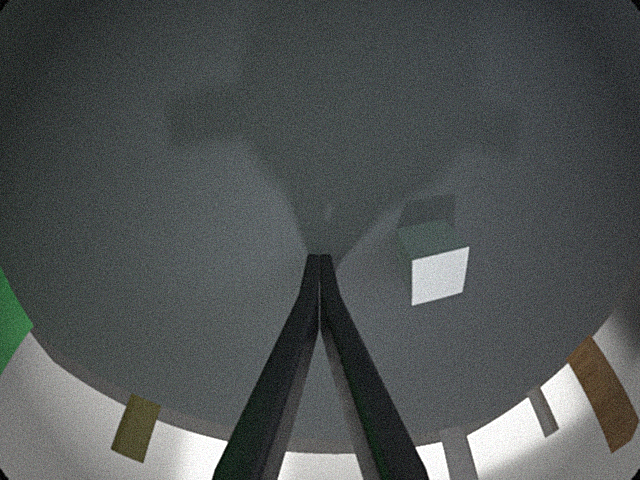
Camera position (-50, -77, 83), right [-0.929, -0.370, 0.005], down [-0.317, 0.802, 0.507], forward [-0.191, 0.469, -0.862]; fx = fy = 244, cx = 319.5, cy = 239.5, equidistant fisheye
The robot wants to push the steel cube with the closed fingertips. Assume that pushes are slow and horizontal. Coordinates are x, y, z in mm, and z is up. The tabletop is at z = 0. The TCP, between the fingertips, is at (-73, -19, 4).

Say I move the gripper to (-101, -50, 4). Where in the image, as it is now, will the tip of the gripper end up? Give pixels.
(415, 234)

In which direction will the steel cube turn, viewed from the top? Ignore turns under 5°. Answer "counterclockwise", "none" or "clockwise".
clockwise
